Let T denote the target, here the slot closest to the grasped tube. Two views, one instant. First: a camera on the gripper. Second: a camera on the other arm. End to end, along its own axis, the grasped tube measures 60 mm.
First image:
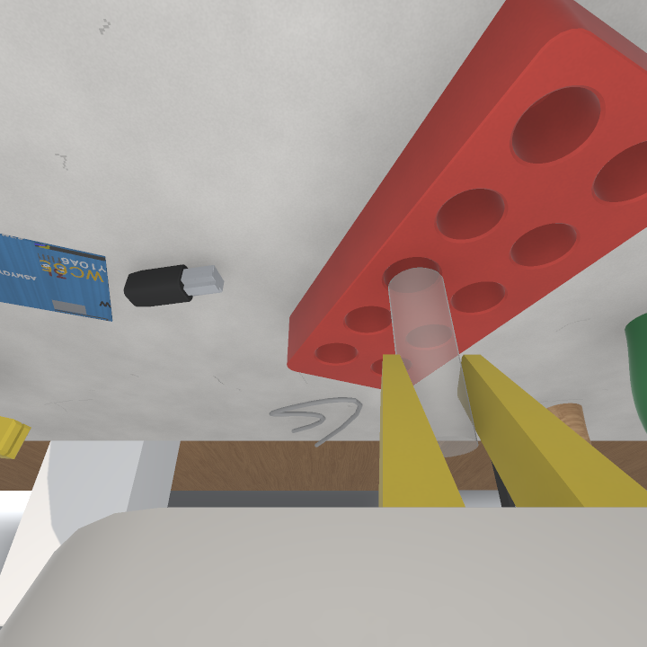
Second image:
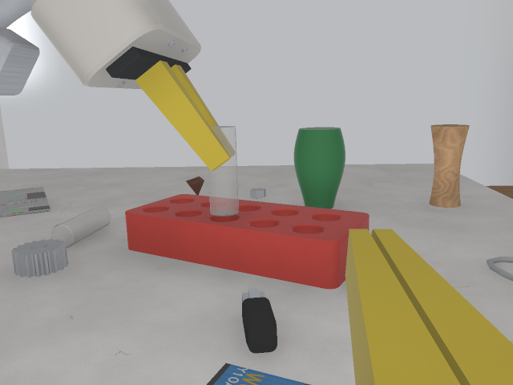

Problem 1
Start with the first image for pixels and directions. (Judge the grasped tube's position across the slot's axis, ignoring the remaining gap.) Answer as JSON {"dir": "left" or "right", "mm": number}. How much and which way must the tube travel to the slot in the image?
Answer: {"dir": "left", "mm": 1}
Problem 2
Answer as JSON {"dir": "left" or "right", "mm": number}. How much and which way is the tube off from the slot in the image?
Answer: {"dir": "right", "mm": 1}
